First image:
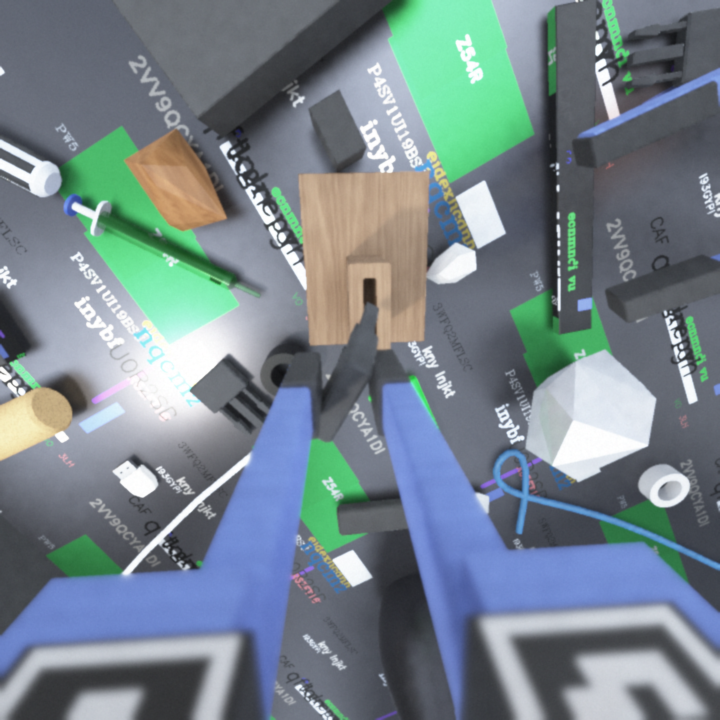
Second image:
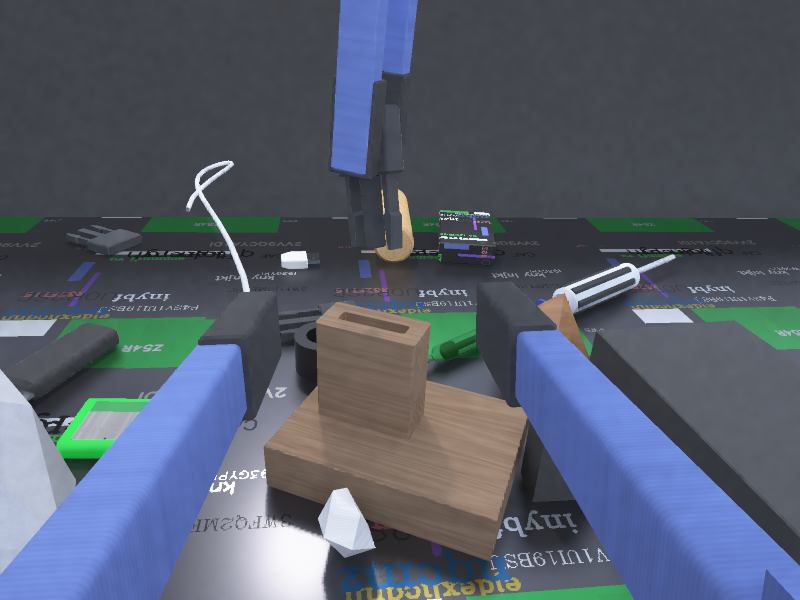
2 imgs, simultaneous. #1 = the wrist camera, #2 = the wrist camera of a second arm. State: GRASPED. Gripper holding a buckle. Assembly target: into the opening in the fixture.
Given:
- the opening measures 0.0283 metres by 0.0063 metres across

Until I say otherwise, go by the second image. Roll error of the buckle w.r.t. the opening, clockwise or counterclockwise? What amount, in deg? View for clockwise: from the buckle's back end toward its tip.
clockwise, 27 degrees

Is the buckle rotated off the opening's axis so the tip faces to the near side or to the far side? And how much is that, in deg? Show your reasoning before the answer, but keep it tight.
If it were straight, the buckle would be seen about 68° from end-on
It's seen about 82° from end-on
Its back end leans 82 - 68 = 14° to the far side, so its tip points to the near side
Answer: near side, 14 degrees

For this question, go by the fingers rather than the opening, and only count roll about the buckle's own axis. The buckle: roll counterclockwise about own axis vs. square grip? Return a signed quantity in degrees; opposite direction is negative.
-26

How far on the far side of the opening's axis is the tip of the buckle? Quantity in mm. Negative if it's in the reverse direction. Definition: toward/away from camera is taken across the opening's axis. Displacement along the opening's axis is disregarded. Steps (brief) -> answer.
The second image: tip at (376, 247), opening at (373, 322)
The first image: tip at (359, 330), opening at (370, 308)
Let g be the gap along the axis, d the offset away from the second image's camera, and s the offset to the right in the second image
s ≈ 0.4 mm
In the second image it looks 28.4 mm out along the axis: 0.87 g + 0.5 d = 28.4
In the first image it looks -6.8 mm across the axis (right is positive): -1.0 d - 0.06 s = -6.8
Solving: g = 28.7 mm, d = 6.8 mm
Answer: 6.8

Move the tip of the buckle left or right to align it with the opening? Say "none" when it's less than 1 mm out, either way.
none

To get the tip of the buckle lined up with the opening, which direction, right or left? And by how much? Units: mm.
left, 0.4 mm

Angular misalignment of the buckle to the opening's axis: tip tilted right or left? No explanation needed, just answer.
right

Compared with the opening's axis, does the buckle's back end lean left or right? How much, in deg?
left, 7 degrees
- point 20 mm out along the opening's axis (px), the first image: (373, 318)
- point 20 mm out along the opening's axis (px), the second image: (374, 276)
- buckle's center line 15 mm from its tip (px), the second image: (372, 207)
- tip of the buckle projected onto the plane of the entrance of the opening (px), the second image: (374, 314)
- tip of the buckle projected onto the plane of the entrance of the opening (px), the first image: (356, 314)

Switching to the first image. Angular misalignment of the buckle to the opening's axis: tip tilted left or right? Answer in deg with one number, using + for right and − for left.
11
